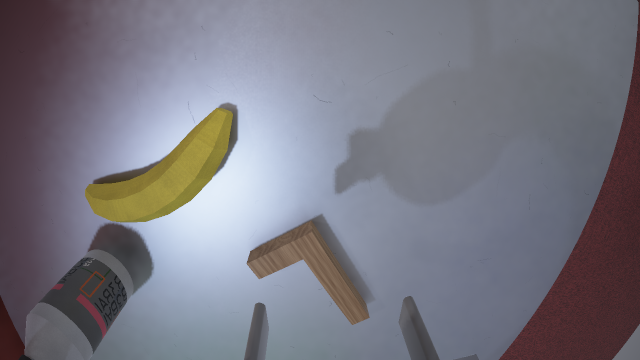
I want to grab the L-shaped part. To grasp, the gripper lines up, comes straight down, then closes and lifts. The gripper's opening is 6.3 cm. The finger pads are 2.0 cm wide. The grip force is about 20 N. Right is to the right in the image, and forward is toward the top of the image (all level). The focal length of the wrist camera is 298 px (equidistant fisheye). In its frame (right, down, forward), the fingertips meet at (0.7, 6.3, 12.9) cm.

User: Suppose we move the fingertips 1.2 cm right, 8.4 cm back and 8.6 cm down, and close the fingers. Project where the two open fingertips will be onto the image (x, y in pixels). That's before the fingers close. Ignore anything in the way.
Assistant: (301, 314) and (374, 310)

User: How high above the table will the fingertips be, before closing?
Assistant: 1.2 cm

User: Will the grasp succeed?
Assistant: Yes.

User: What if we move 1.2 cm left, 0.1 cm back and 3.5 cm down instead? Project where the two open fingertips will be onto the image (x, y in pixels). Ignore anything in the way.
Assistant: (254, 274) and (364, 271)

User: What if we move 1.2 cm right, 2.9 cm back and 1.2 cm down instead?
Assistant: (297, 337) and (408, 329)

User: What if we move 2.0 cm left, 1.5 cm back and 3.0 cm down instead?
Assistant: (241, 297) and (350, 295)

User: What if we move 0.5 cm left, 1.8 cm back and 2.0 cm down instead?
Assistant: (264, 313) and (377, 310)

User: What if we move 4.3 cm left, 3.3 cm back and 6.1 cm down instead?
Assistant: (221, 286) and (310, 287)

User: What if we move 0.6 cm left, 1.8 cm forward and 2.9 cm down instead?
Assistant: (258, 251) and (379, 248)

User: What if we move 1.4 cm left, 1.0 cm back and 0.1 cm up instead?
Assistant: (241, 330) and (369, 328)
